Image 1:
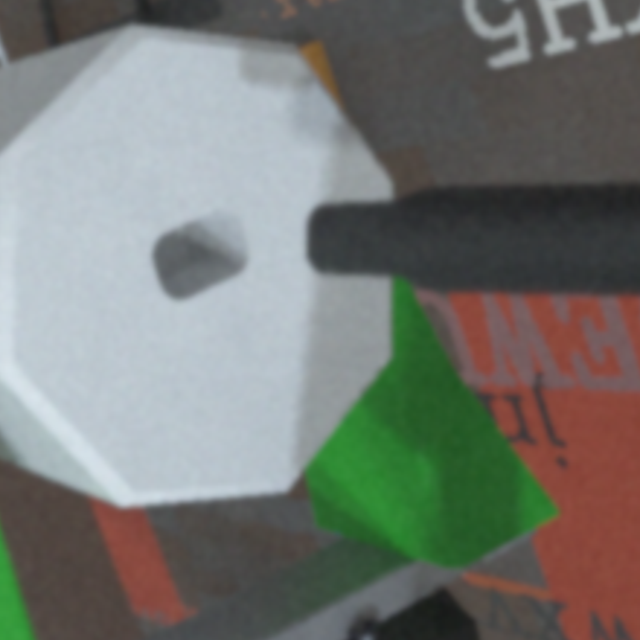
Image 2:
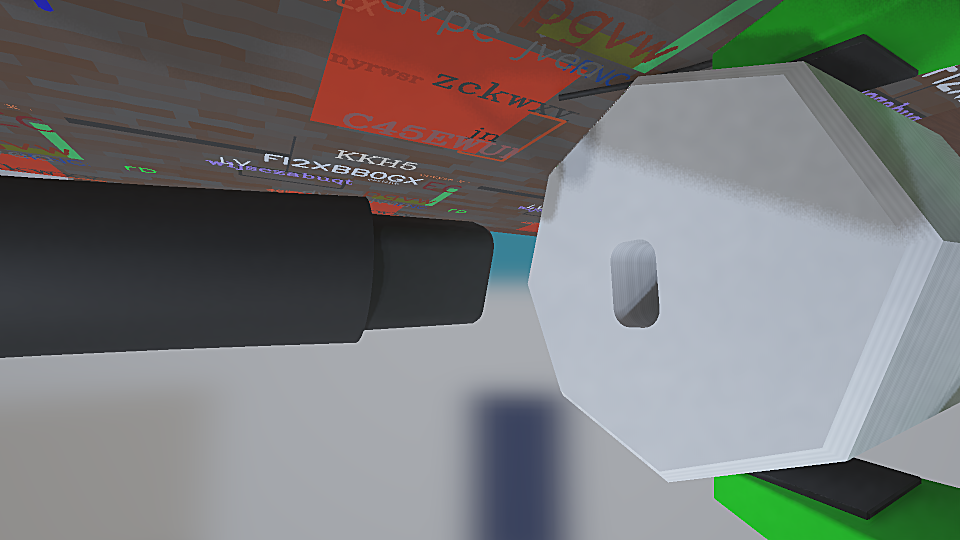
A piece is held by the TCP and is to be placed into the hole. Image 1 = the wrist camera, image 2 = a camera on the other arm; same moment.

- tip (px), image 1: (351, 239)
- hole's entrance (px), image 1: (201, 254)
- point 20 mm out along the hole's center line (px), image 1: (308, 256)
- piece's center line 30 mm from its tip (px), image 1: (607, 239)
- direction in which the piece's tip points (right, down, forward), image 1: [-0.48, 0.01, 0.88]
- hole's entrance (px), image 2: (633, 283)
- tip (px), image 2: (474, 272)
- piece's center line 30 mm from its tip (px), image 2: (143, 270)
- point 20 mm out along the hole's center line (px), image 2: (519, 285)
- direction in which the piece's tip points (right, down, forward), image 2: [0.86, 0.01, 0.51]
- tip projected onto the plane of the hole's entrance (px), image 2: (626, 273)
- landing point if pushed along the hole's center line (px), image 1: (209, 239)
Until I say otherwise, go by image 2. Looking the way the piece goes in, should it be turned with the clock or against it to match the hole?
Against it
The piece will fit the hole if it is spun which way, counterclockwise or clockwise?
counterclockwise
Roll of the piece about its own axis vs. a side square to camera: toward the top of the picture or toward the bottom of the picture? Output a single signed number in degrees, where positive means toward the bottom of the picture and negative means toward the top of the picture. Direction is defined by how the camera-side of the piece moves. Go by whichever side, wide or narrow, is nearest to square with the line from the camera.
17.7
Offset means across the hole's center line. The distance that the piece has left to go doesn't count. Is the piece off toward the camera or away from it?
away
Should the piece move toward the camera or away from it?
toward
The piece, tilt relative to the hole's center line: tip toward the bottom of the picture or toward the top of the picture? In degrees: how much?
0.0°
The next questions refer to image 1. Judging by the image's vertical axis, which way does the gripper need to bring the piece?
Down
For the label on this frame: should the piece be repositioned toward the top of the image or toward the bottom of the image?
Bottom
